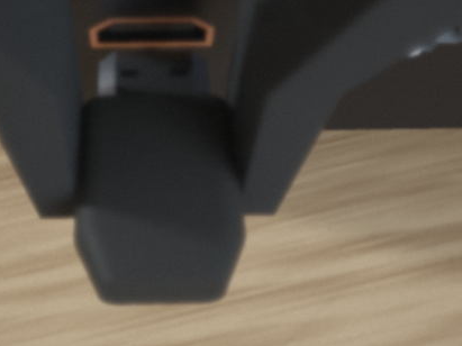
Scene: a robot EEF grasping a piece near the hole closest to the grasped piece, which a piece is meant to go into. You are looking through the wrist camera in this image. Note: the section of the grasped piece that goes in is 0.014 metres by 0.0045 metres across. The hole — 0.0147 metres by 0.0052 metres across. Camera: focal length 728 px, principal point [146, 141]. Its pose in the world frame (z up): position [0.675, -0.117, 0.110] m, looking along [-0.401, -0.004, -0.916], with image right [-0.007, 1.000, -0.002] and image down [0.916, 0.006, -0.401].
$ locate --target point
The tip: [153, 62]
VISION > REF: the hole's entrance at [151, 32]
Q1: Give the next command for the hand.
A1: Swing the piece's rear end 16° away from the camera, pivoting on its tip. Move the piece 0.0012 m toward the camera. Then push it straight in.

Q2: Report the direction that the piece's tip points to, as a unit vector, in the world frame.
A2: [-0.96, -0.03, -0.28]

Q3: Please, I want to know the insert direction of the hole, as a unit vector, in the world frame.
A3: [-1.00, -0.02, 0.00]
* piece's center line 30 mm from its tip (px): [160, 262]
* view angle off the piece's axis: 44°
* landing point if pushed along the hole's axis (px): [152, 37]
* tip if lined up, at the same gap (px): [152, 57]
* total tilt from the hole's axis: 16°
